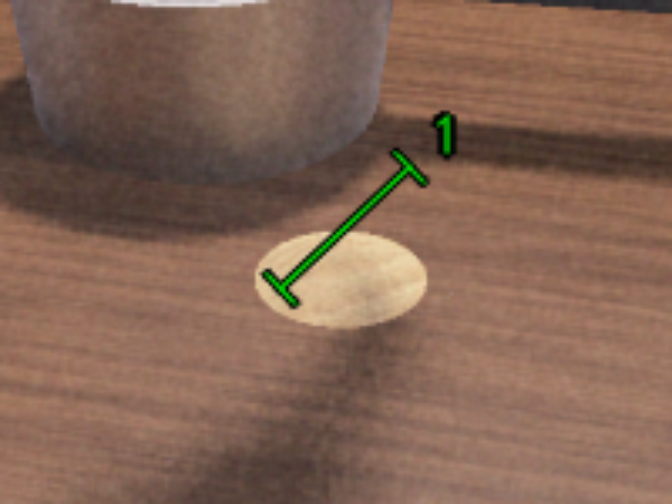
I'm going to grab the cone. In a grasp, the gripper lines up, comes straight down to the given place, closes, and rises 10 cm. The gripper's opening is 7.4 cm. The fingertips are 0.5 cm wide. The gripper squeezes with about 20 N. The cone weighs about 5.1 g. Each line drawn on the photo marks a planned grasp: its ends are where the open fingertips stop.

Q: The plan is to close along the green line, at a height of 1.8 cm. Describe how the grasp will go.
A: The fingers miss it, and close on air.
